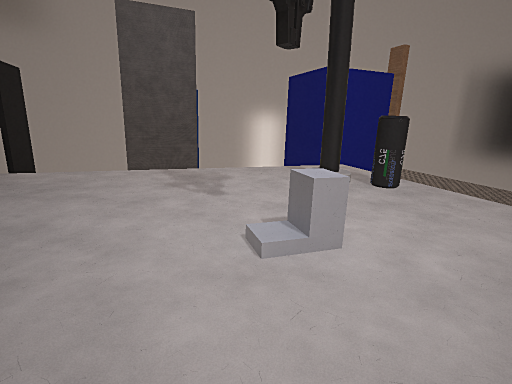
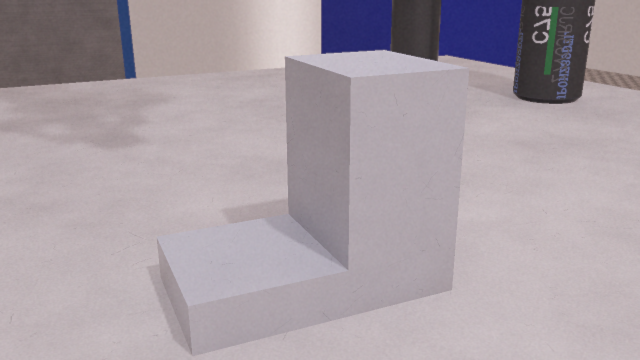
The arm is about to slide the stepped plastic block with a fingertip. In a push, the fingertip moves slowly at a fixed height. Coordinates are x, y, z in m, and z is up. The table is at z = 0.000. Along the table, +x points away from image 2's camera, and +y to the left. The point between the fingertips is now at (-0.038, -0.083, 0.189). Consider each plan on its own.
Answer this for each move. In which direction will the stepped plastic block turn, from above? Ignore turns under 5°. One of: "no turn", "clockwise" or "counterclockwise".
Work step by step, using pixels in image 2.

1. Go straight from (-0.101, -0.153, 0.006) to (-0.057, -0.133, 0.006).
Center of mass: (343, 193)
Path: (490, 300) to (401, 236)
Looking along the push, its line passes 0.027 m right of the center of mass.
Pushing on the right turns it counterclockwise.
Answer: counterclockwise

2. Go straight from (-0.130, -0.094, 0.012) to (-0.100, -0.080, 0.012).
Center of mass: (343, 193)
Path: (280, 342) to (239, 281)
Looking along the push, its line passes 0.039 m left of the center of mass.
Pushing on the left turns it clockwise.
Answer: clockwise
